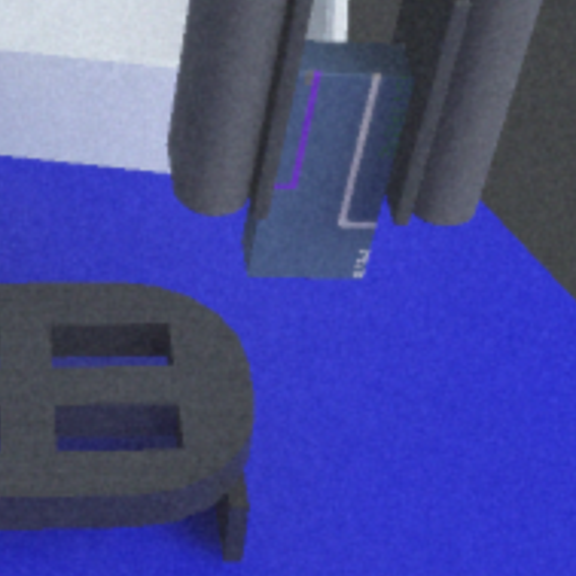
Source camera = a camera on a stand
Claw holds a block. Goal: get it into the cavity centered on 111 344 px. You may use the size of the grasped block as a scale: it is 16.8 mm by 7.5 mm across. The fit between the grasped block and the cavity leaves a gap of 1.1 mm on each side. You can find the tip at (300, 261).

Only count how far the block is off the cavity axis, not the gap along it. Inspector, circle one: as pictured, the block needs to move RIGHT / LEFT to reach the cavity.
Left
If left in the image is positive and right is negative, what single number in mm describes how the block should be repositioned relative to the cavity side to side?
+27 mm
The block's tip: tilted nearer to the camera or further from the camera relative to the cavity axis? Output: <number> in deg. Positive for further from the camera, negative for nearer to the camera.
2
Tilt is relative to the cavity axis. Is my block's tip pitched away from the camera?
Yes.
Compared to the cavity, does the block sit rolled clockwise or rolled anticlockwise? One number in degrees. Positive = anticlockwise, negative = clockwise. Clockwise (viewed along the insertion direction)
0
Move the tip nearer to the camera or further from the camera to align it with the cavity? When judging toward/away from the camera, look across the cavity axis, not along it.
Further
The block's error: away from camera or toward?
Toward the camera.
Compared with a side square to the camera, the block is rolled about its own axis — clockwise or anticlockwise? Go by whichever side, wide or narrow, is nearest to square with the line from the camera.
Anticlockwise
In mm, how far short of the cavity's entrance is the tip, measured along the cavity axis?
25 mm
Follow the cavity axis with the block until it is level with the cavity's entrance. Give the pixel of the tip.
(282, 385)
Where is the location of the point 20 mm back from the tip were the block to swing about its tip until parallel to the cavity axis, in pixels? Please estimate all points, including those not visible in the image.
(317, 150)
